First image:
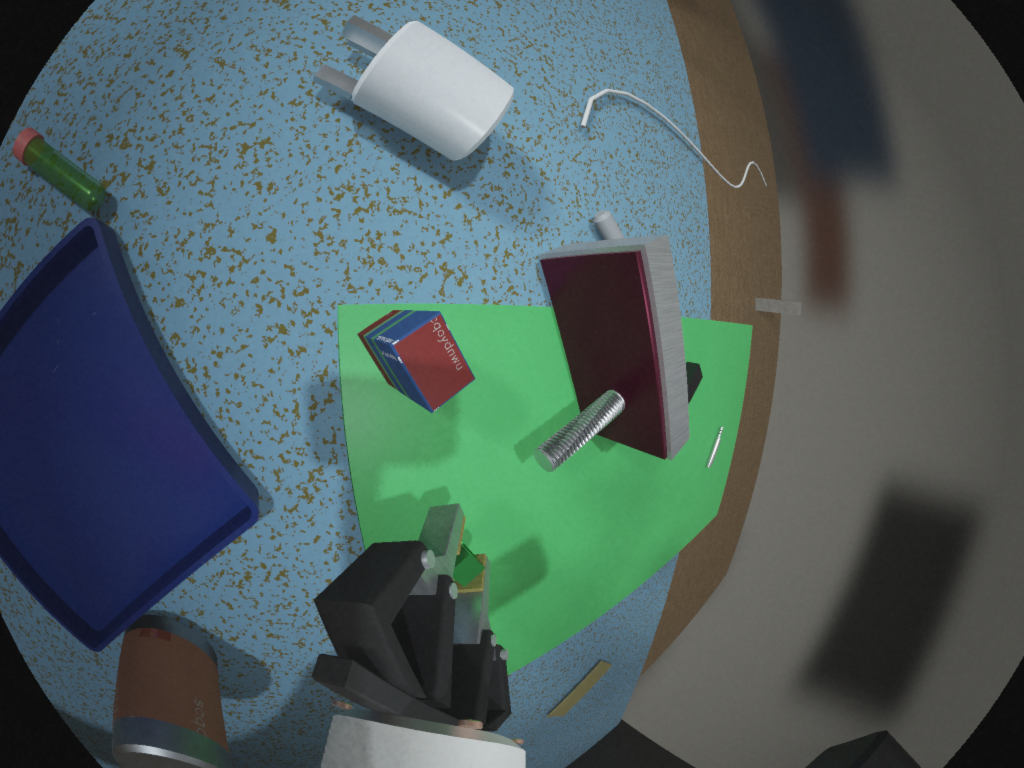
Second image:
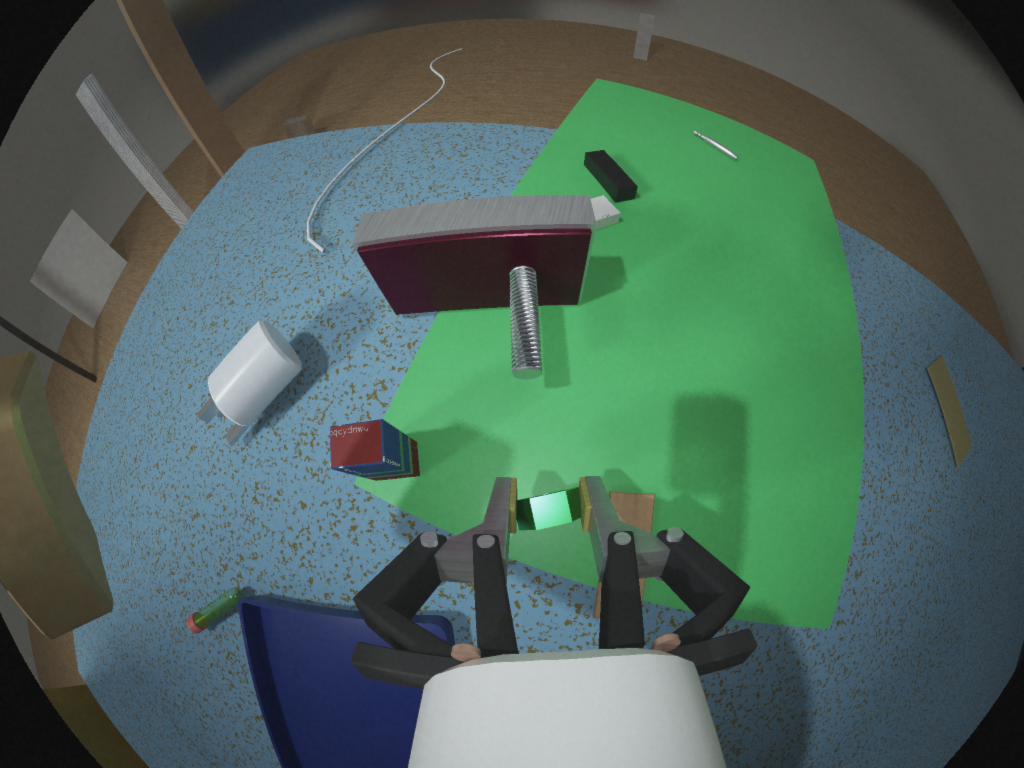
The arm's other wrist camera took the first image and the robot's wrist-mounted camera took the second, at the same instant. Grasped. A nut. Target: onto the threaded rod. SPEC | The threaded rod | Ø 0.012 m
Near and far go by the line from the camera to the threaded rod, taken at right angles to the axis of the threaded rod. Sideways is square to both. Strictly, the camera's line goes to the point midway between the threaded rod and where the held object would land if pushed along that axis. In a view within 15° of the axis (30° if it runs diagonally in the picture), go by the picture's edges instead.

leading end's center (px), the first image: (464, 545)
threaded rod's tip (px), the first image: (542, 461)
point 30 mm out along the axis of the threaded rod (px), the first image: (484, 507)
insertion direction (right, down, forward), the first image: [0.74, -0.48, 0.48]
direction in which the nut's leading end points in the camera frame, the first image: [0.71, -0.61, 0.37]
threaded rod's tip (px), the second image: (527, 374)
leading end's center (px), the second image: (545, 494)
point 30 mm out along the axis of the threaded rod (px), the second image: (530, 453)
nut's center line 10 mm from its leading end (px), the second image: (552, 522)
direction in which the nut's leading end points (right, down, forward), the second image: [-0.20, -0.93, 0.32]
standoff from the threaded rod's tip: 45.0 mm
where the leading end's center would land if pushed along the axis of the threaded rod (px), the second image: (539, 368)
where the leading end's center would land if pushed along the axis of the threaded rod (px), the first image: (554, 474)
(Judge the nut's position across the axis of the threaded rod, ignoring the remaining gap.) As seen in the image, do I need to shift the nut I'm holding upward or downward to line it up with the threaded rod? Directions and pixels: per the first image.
upward
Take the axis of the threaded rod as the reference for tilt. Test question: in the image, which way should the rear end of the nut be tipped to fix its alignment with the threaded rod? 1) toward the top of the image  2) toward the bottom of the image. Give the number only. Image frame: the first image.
1
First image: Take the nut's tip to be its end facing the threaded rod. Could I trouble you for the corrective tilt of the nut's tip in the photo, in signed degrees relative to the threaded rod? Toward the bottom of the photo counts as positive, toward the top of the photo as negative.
+5°
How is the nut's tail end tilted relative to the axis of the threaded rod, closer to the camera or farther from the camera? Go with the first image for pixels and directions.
farther
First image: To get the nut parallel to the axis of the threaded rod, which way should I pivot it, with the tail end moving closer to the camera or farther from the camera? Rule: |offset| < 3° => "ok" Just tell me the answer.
closer
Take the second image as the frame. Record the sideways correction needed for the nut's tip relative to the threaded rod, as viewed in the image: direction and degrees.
Right, 10°
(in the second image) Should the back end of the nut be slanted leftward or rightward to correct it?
It should be slanted leftward.
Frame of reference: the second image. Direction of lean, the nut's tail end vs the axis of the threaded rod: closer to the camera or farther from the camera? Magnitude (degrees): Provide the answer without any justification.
3° farther
